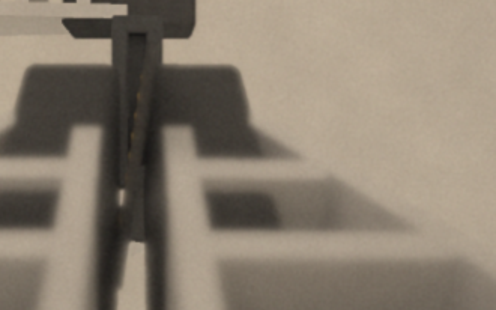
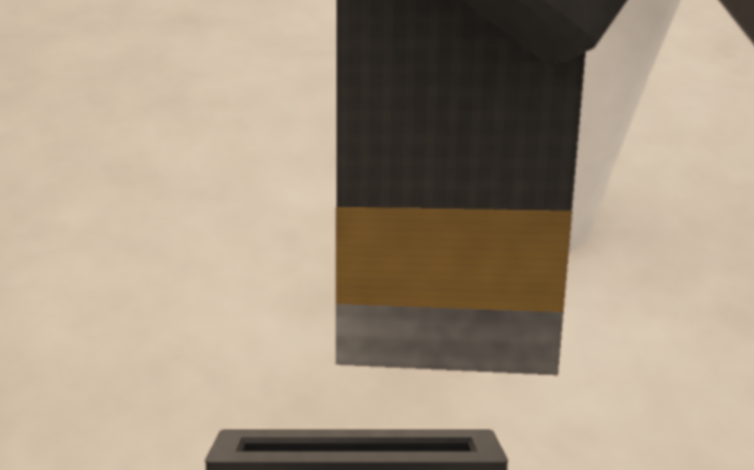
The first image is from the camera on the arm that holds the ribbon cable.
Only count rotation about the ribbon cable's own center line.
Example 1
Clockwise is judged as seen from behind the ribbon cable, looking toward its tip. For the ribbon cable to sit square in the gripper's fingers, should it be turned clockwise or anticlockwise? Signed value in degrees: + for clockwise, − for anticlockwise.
-9
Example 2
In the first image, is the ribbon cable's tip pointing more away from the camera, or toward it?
away
